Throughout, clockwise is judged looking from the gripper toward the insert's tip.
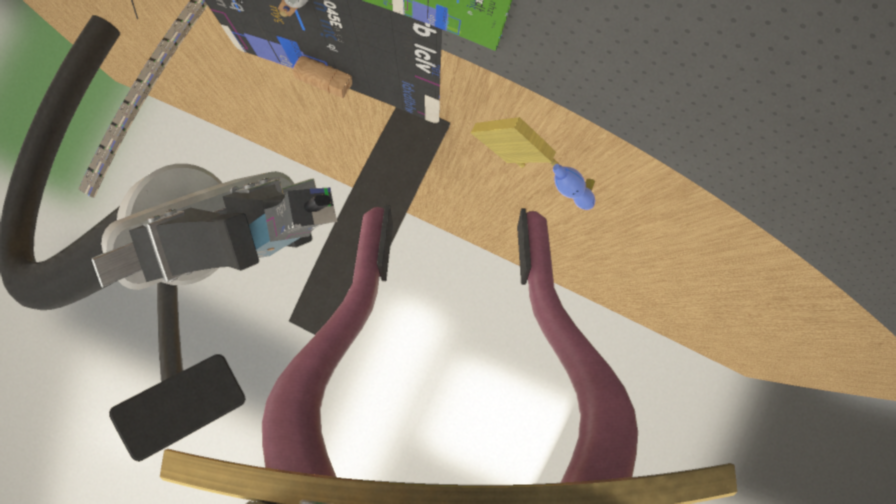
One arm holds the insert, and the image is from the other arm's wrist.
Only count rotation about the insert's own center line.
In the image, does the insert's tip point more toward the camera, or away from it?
toward
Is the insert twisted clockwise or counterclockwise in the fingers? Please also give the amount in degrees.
counterclockwise, 12°
